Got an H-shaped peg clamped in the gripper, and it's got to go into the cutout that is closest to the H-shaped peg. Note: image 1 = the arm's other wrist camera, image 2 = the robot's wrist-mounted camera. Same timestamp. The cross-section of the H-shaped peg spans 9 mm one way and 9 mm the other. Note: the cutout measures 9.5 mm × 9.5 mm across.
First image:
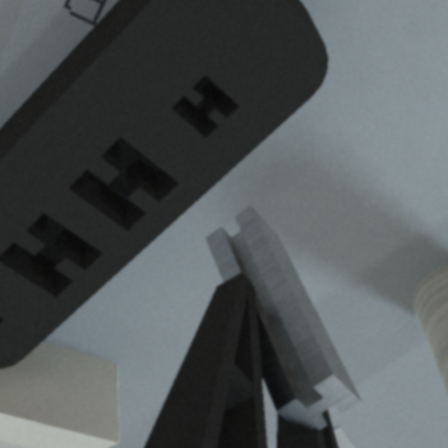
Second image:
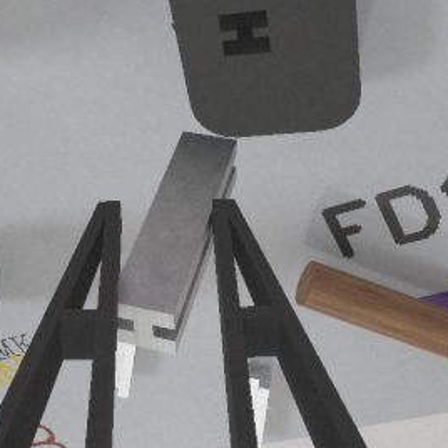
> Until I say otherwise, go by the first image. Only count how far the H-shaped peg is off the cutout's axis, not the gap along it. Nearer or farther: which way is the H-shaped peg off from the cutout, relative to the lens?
Farther

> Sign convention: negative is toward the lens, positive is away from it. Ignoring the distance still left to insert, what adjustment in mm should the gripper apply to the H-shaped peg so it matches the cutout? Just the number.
-3.0

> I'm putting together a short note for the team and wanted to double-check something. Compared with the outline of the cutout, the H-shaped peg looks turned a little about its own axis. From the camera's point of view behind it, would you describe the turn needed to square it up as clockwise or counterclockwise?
Counterclockwise

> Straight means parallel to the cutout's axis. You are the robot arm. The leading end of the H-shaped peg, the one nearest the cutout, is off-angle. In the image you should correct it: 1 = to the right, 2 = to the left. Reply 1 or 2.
1

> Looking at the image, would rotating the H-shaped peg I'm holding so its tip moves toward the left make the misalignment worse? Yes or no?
Yes

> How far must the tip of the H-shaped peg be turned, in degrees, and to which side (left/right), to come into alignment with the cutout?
8 degrees, right

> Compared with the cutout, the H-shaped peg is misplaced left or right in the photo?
Right

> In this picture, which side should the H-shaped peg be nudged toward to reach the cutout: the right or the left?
It should be nudged toward the left.

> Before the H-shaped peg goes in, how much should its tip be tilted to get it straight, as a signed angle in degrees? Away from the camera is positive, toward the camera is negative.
+7°

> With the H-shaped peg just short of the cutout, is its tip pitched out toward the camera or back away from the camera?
Out toward the camera

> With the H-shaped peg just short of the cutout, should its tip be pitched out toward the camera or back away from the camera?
Back away from the camera
